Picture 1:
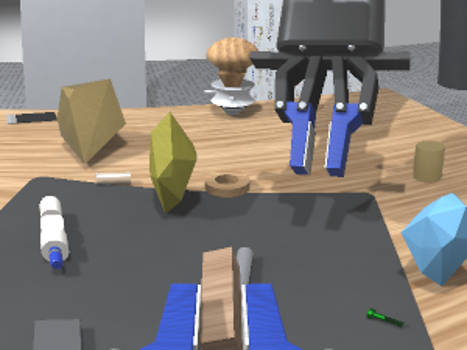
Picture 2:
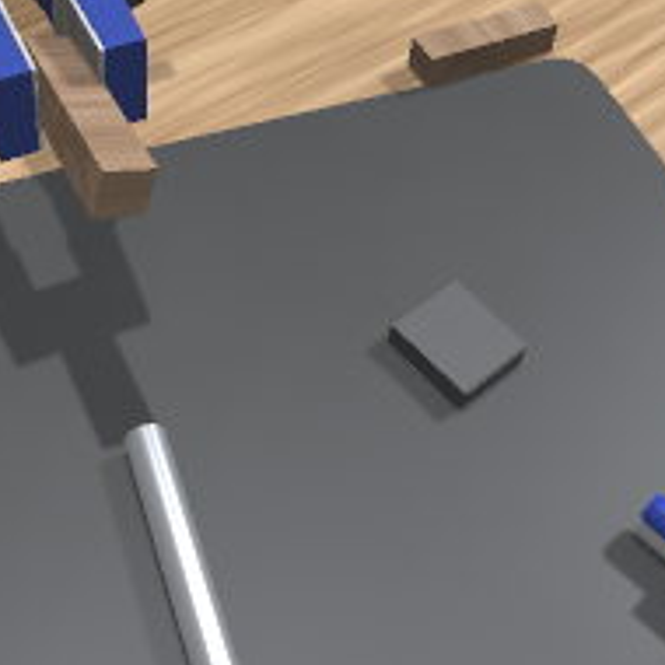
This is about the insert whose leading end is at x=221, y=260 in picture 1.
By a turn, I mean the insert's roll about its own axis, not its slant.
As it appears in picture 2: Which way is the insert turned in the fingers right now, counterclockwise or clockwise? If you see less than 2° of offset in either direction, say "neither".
Clockwise

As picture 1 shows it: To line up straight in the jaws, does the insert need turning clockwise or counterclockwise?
Clockwise

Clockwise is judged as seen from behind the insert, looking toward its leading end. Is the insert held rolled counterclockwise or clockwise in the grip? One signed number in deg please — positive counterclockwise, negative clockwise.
17
